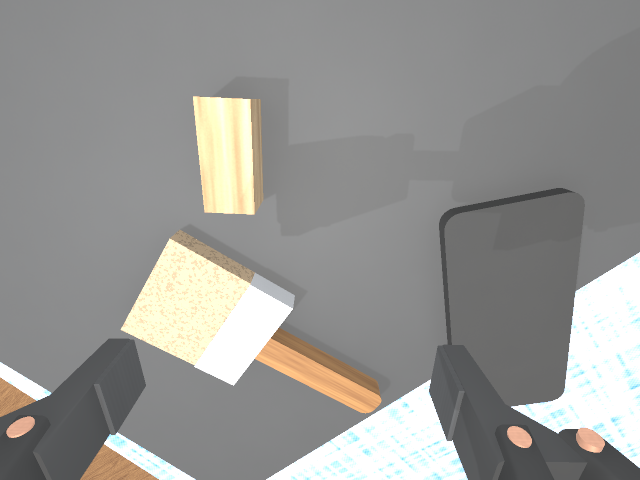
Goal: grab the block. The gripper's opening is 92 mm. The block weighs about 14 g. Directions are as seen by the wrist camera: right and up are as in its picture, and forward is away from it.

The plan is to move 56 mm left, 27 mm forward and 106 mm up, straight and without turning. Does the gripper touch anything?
No

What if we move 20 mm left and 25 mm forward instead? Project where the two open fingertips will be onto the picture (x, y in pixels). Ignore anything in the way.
[125, 338] and [359, 343]

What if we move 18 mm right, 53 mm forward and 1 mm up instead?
[240, 318] and [433, 322]

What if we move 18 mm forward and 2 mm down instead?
[167, 349] and [416, 354]
